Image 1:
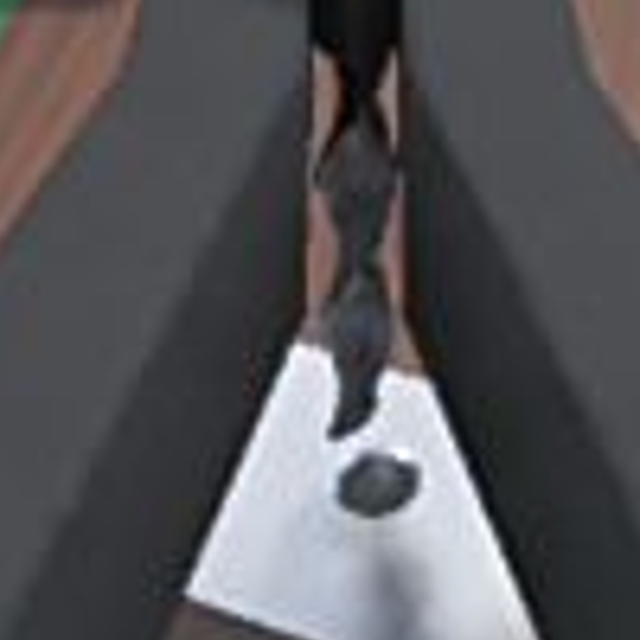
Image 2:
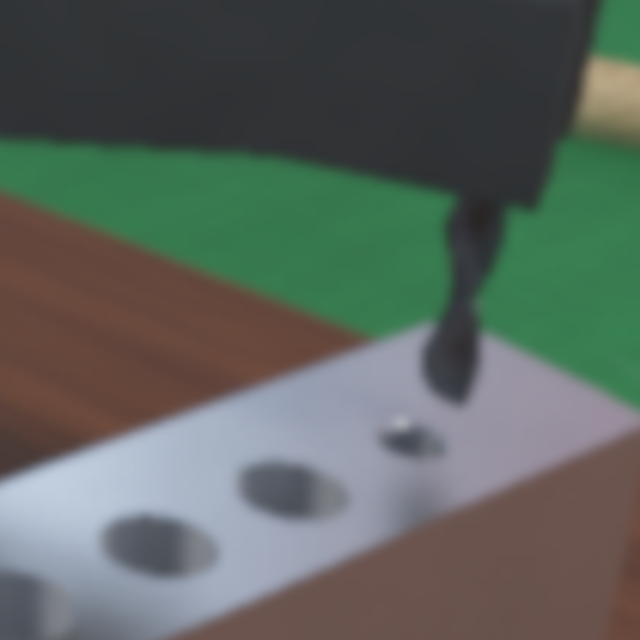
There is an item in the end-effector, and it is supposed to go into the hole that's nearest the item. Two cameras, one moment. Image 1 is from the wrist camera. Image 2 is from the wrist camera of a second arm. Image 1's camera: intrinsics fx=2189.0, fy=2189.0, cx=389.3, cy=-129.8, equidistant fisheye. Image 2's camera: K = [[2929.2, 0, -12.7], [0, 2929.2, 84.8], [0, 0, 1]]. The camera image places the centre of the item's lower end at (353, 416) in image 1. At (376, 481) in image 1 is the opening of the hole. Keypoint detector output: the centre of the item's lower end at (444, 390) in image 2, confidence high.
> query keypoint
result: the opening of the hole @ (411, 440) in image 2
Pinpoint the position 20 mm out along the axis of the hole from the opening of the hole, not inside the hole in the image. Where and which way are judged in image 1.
(344, 304)
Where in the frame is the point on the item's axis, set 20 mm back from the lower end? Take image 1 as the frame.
(354, 227)
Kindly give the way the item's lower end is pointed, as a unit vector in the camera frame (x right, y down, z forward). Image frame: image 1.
[-0.02, 0.83, 0.56]
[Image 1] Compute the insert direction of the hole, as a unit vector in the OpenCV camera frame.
[0.11, 0.81, 0.57]
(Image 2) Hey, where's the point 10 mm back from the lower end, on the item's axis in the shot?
(460, 303)
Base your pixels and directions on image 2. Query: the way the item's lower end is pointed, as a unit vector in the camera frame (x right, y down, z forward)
[-0.08, 0.87, 0.48]
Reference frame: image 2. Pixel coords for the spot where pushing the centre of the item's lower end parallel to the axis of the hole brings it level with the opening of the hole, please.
(434, 441)
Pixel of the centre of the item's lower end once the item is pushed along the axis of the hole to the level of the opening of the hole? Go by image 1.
(361, 462)
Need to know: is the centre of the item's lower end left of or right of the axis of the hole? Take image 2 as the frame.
right
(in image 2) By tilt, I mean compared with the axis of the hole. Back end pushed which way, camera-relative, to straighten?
Away from the camera.
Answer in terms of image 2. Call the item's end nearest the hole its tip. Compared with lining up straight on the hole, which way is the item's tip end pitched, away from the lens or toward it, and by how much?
Away from the lens, 7°
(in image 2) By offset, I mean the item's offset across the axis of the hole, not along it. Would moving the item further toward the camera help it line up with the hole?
Yes
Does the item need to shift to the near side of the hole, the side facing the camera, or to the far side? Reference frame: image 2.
near
